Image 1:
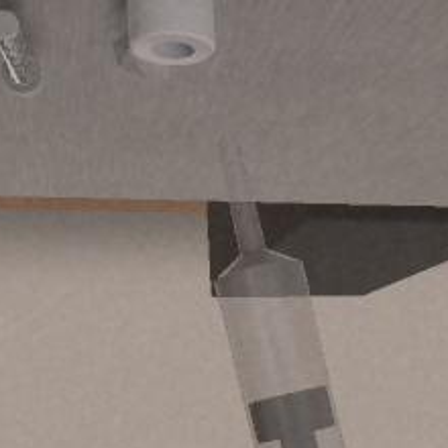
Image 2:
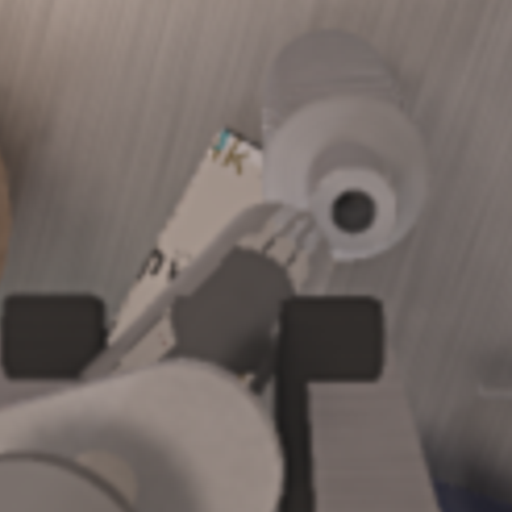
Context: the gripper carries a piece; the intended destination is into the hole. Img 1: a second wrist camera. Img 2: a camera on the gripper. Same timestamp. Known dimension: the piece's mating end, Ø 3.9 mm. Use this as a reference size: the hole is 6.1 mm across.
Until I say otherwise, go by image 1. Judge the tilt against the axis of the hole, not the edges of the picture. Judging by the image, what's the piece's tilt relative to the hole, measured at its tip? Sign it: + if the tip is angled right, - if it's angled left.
-11°

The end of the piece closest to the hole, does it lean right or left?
It leans left.

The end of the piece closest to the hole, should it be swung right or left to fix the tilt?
It should be swung right.

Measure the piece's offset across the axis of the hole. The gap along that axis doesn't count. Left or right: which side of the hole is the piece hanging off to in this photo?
right

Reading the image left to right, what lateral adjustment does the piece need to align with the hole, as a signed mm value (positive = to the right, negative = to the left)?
-7.0 mm
